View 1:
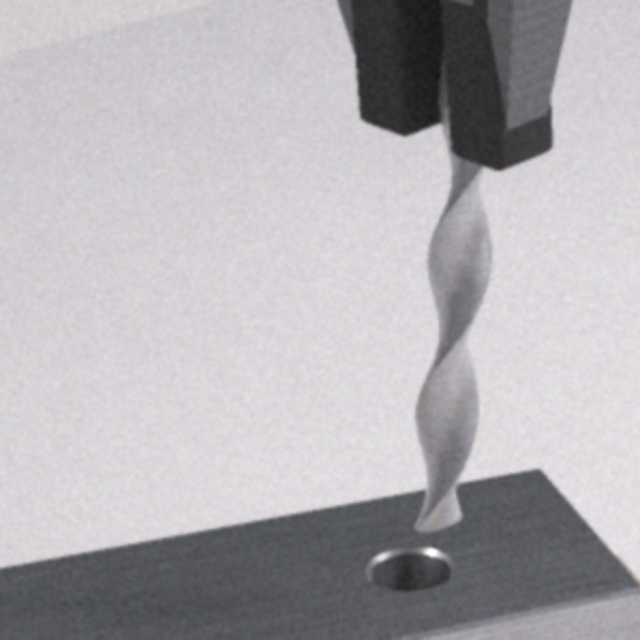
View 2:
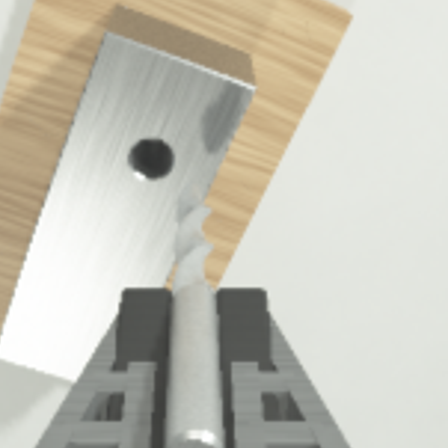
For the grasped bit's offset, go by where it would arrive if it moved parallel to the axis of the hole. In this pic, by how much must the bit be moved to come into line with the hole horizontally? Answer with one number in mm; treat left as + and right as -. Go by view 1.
+2.6 mm
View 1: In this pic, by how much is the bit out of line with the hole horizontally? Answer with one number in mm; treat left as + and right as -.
-2.6 mm
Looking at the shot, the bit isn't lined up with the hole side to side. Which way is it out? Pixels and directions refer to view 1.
Right
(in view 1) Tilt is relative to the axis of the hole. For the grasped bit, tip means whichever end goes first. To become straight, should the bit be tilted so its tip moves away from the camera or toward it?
It should be tilted so its tip moves away from the camera.
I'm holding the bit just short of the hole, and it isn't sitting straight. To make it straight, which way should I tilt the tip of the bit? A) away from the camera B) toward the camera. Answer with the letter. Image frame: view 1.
A
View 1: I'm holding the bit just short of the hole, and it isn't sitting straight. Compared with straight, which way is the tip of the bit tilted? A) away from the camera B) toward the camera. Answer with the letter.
B
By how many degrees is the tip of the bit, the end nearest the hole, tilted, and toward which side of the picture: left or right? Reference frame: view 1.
4.9° to the left
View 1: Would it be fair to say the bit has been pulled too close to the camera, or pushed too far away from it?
pulled
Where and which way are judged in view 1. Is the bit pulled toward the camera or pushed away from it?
pulled
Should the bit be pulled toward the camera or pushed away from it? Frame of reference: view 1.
pushed
